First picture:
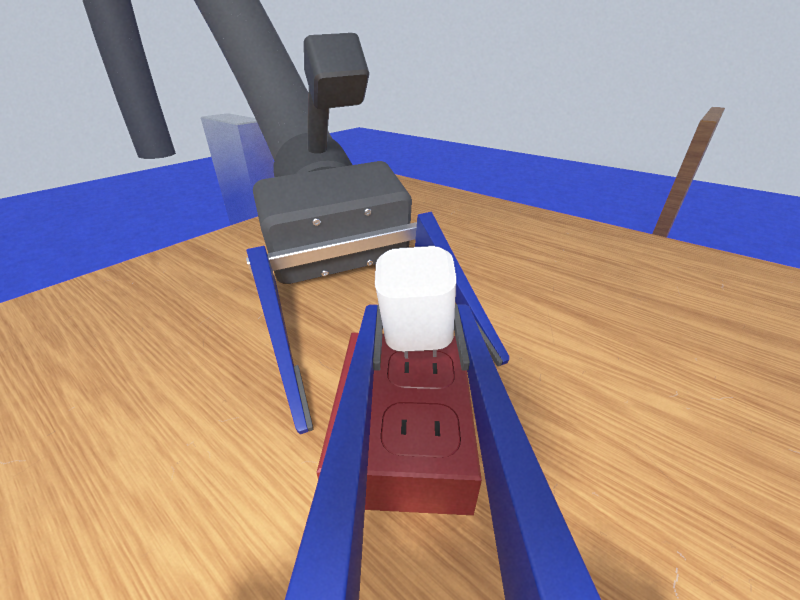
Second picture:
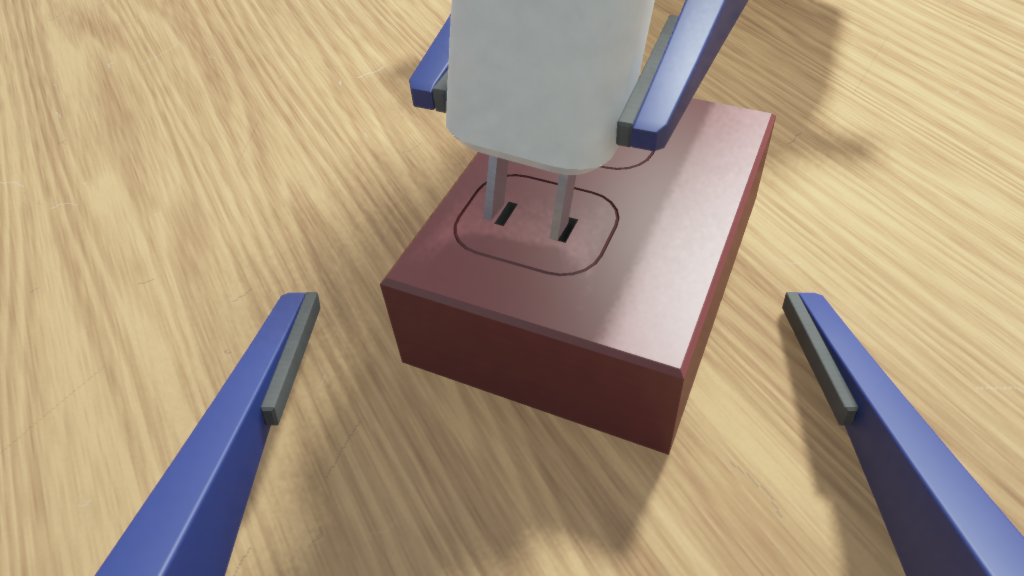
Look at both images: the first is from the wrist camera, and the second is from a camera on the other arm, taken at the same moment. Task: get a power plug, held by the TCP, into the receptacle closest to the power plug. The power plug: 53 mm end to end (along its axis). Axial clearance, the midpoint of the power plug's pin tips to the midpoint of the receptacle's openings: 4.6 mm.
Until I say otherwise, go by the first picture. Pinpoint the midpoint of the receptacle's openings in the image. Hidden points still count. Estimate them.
[420, 368]
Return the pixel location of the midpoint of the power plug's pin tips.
[420, 352]
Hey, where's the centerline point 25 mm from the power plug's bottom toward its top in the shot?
[418, 317]
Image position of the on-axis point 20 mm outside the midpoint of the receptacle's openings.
[422, 333]
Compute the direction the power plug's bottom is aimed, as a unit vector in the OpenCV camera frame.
[0.08, 0.67, 0.73]
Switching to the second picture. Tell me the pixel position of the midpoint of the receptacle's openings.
[536, 221]
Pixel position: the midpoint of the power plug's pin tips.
[525, 222]
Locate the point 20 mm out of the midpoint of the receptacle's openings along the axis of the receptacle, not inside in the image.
[532, 136]
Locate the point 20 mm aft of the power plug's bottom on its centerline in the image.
[539, 121]
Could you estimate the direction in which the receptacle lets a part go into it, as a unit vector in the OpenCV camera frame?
[0.05, 0.67, 0.74]
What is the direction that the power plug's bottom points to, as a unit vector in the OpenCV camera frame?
[-0.10, 0.79, 0.61]
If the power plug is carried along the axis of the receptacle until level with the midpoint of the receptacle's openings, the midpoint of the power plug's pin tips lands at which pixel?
[526, 240]
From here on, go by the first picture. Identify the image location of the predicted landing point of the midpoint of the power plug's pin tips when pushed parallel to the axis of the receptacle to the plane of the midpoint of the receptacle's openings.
[420, 359]
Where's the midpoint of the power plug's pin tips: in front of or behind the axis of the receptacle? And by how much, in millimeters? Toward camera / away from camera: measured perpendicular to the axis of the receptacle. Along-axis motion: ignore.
5.3 mm behind
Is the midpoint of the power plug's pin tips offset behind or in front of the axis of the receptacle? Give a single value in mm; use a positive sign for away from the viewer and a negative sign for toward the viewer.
5.3
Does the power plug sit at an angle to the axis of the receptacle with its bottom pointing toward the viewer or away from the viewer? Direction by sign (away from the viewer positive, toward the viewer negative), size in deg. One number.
13
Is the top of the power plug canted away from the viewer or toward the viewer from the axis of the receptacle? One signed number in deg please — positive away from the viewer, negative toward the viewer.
-13
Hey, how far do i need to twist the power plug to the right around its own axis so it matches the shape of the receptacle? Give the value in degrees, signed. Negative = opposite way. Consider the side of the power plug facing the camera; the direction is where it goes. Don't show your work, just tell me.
-3
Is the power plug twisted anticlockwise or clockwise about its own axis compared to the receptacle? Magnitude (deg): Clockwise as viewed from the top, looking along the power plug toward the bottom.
3° anticlockwise
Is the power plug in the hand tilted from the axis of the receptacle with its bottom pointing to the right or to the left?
right
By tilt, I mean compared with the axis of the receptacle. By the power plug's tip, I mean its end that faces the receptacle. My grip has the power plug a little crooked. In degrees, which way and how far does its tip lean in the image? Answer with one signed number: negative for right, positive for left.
-4°
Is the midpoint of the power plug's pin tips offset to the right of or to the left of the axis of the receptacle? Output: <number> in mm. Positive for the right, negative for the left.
-0.5
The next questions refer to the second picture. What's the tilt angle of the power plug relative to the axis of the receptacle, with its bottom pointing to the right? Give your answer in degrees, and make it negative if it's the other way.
-9
